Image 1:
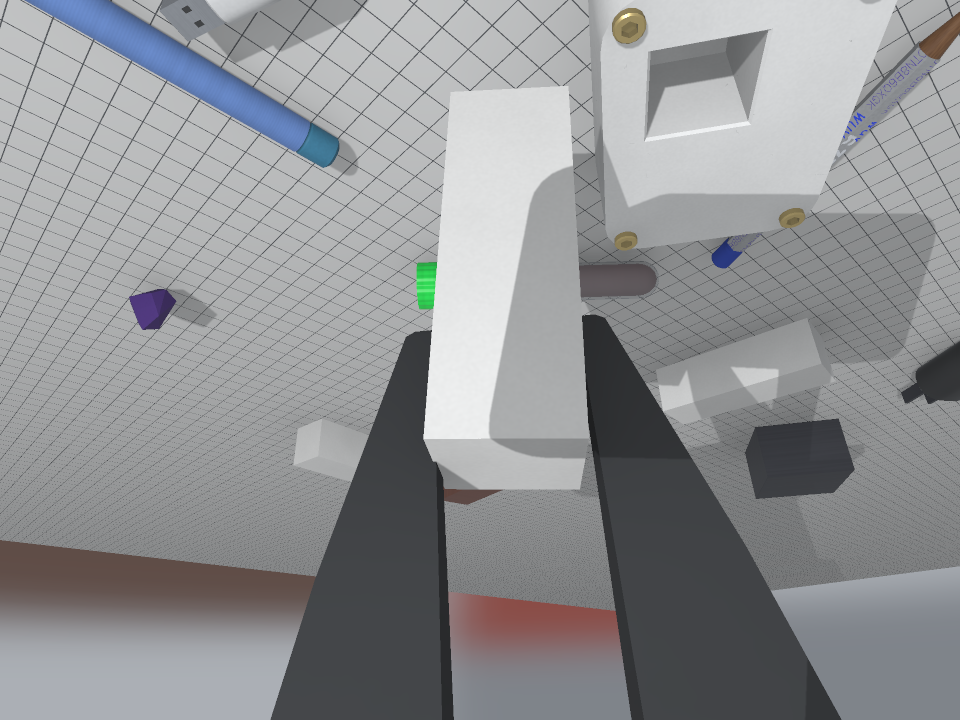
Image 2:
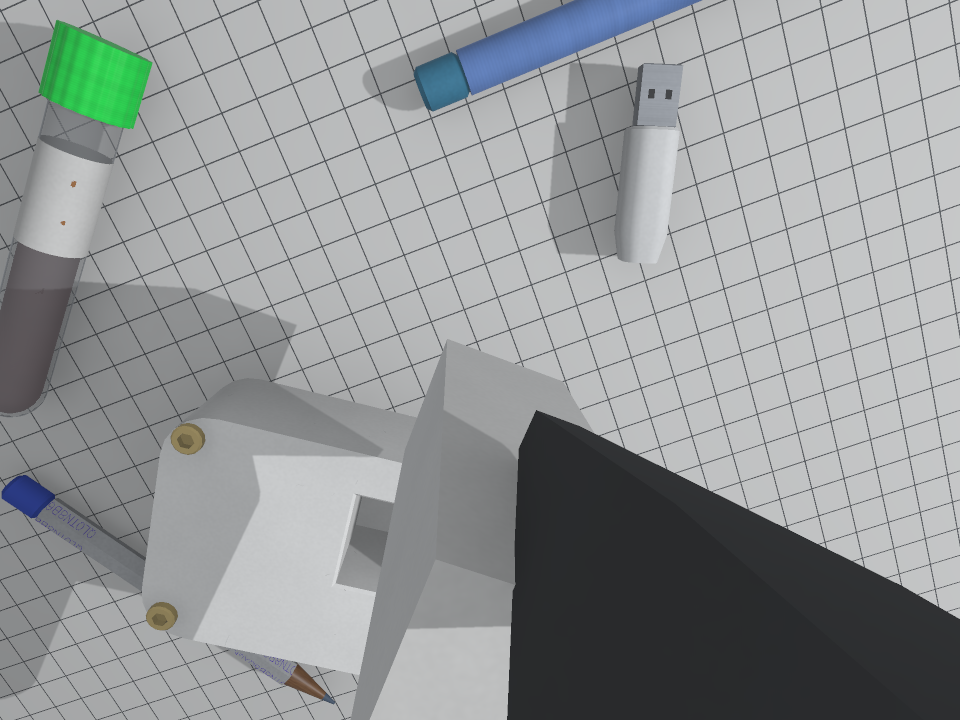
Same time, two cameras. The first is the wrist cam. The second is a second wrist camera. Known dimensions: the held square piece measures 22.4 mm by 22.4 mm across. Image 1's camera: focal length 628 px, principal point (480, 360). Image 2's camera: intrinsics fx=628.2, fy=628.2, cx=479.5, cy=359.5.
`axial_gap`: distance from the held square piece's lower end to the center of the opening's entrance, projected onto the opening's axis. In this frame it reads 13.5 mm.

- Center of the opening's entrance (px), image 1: (702, 90)
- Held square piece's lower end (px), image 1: (511, 135)
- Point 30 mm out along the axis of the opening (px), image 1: (732, 194)
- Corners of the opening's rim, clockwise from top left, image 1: (651, 53), (769, 32), (748, 123), (646, 139)
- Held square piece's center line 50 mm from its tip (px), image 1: (509, 346)
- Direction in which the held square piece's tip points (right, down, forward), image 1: [0.03, -0.87, 0.49]
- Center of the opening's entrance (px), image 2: (396, 553)
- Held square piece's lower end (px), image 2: (483, 415)
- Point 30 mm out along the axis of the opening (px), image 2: (375, 652)
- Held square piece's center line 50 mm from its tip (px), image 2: (504, 571)
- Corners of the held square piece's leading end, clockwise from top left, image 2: (447, 338), (562, 381), (516, 488), (404, 449)
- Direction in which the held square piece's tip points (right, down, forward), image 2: [-0.04, -0.24, 0.97]
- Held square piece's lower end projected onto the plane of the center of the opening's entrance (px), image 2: (482, 391)
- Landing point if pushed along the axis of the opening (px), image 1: (508, 91)

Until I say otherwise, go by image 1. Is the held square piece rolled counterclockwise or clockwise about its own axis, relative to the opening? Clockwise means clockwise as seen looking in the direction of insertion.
Clockwise

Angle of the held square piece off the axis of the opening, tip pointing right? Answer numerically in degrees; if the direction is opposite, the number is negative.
3

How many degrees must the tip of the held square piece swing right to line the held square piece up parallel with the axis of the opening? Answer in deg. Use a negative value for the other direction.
-3

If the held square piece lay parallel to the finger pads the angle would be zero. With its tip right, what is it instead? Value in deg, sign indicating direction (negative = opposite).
5

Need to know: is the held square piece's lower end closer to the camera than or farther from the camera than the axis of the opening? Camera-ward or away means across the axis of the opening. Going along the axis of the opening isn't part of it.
Closer

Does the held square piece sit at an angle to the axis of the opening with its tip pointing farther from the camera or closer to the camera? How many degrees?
Farther, 2 degrees

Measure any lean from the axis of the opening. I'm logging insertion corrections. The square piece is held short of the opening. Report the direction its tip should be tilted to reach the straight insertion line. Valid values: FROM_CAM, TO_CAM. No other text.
TO_CAM
